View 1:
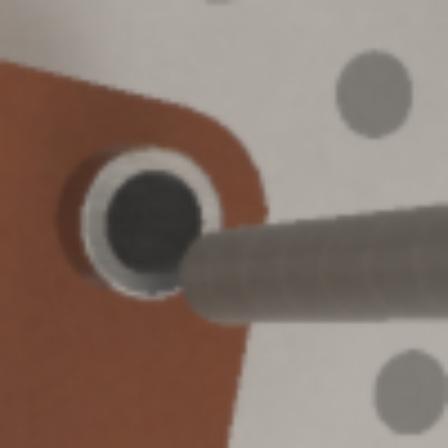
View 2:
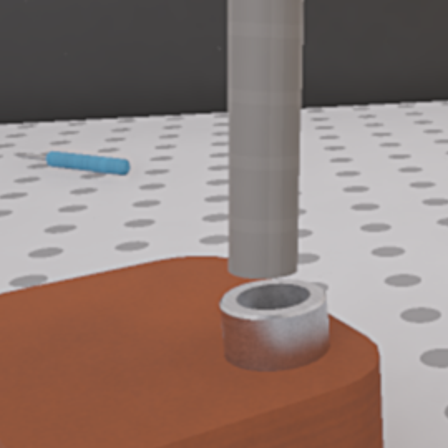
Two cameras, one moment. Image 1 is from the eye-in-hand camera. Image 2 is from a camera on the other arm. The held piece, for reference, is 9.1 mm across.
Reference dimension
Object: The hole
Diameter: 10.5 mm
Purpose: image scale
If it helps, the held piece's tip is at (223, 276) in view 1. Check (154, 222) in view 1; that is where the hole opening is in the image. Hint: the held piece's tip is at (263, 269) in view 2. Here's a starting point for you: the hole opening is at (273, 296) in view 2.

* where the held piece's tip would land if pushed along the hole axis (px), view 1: (197, 271)
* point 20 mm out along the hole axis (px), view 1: (236, 234)
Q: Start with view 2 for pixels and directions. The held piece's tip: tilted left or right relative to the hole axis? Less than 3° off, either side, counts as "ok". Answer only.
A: left
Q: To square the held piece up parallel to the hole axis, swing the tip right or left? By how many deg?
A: right, 5°
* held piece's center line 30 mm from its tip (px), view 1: (366, 267)
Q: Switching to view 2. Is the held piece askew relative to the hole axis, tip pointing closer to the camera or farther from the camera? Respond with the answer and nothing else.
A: closer
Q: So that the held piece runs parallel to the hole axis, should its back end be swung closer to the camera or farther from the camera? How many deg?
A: closer, 3°
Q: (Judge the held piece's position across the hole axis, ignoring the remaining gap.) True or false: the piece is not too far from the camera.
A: True
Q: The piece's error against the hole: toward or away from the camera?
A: Toward
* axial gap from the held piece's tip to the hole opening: 6.4 mm
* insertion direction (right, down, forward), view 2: [0.02, 0.95, 0.31]
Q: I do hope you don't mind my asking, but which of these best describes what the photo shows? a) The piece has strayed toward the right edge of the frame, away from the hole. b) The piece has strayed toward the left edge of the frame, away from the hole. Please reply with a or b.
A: b
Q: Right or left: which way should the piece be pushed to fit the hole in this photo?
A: It should be pushed to the right.
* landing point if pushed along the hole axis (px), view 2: (266, 314)
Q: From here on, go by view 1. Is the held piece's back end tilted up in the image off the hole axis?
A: yes
